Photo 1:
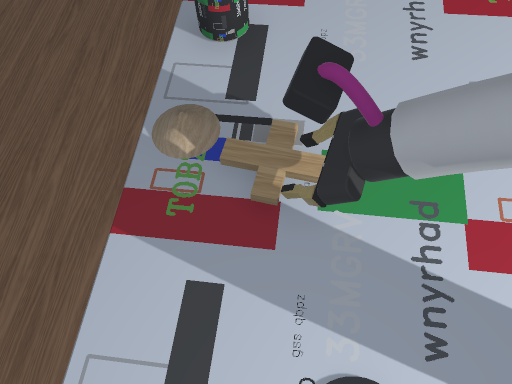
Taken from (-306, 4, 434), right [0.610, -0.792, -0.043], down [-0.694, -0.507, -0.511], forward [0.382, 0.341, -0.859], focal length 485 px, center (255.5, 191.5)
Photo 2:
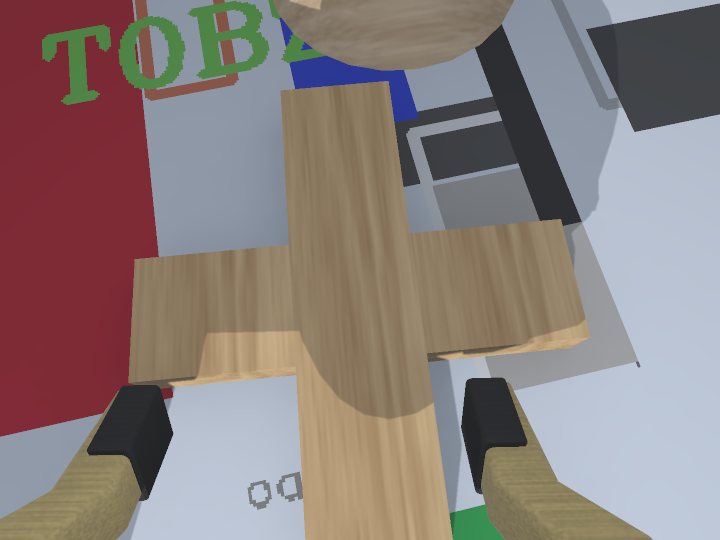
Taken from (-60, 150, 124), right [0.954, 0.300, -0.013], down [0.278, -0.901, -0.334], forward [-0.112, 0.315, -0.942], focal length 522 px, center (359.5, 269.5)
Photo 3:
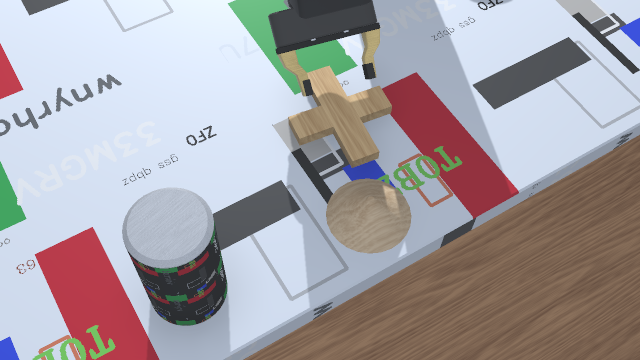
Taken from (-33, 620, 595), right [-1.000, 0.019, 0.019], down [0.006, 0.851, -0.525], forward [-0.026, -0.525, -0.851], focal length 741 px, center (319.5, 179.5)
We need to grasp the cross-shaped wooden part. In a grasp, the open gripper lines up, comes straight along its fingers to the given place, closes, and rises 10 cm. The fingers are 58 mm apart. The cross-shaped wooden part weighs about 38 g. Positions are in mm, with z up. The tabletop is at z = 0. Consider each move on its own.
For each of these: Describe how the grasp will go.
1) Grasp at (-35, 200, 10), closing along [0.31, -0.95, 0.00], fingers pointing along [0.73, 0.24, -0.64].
It's held firmly, and lifts cleanly.
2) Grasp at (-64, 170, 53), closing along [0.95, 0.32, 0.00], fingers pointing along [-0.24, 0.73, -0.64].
The fingers miss it, and close on air.
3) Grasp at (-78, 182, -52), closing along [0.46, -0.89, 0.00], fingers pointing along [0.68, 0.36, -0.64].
A finger hits the table on the way in.
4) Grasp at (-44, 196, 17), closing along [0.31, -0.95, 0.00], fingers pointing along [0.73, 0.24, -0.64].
It slips out as the fingers close.
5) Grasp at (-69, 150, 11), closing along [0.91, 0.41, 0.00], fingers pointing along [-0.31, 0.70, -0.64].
It's held firmly, and lifts cleanly.
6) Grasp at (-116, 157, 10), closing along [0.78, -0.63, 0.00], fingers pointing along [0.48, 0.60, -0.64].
It slips out of the fingers as they lift.
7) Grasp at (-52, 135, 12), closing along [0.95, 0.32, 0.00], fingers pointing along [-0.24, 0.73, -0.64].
It's held firmly, and lifts cleanly.
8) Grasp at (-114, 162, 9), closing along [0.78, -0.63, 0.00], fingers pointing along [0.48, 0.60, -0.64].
It slips out of the fingers as they lift.
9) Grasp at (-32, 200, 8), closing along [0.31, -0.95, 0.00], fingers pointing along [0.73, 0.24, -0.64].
It's held firmly, and lifts cleanly.
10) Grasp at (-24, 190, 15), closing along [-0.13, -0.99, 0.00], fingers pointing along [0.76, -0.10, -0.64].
It slips out as the fingers close.
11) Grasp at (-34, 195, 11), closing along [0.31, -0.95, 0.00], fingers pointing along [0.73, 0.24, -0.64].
It's held firmly, and lifts cleanly.
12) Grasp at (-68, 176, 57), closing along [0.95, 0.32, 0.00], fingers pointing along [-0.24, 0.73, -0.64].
The fingers miss it, and close on air.
